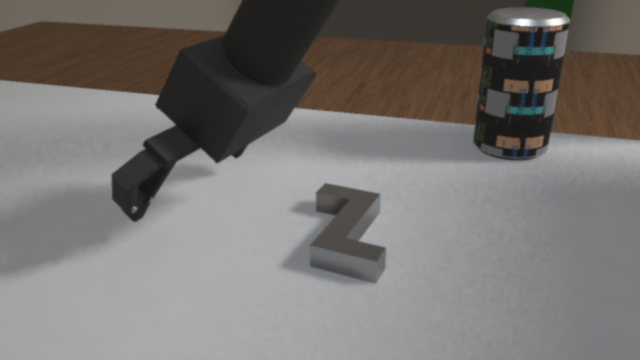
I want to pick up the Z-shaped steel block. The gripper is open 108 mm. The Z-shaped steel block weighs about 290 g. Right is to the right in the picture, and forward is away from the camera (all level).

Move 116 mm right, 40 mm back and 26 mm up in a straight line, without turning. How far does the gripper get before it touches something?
All the way
